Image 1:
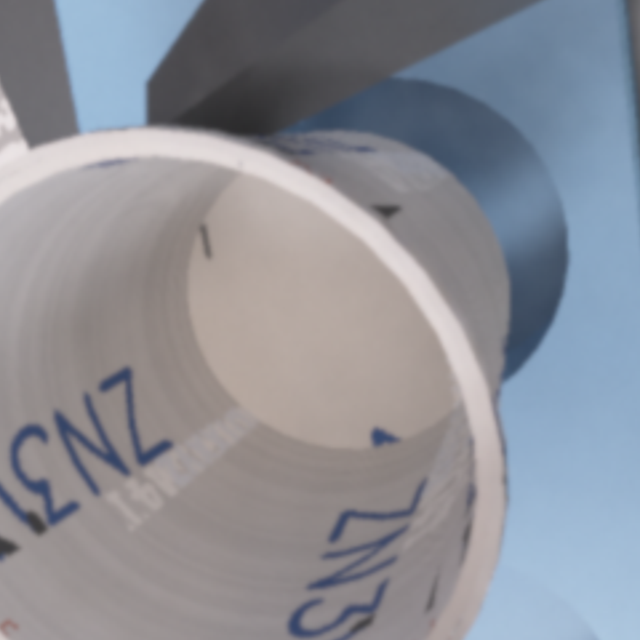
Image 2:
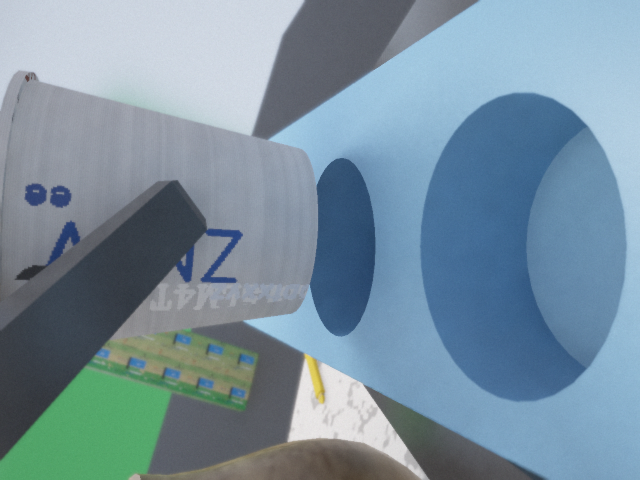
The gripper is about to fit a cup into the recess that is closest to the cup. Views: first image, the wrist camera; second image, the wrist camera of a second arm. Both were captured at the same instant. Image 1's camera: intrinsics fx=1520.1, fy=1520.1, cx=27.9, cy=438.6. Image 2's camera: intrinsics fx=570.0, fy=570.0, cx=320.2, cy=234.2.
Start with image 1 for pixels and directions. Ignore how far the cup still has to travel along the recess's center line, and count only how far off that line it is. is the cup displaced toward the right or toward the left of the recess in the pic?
toward the left
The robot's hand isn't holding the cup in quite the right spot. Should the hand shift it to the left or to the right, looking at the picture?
It should shift it to the right.
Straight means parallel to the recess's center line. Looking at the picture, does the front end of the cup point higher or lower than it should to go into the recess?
higher
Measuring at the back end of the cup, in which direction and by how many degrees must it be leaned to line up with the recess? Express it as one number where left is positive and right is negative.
-2°
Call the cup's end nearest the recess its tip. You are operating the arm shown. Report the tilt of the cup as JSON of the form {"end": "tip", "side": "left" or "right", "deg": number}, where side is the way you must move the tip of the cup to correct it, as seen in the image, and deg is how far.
{"end": "tip", "side": "left", "deg": 2}
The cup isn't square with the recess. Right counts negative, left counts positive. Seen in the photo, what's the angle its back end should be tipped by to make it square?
-2°
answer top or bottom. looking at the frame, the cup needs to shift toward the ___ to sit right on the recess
top
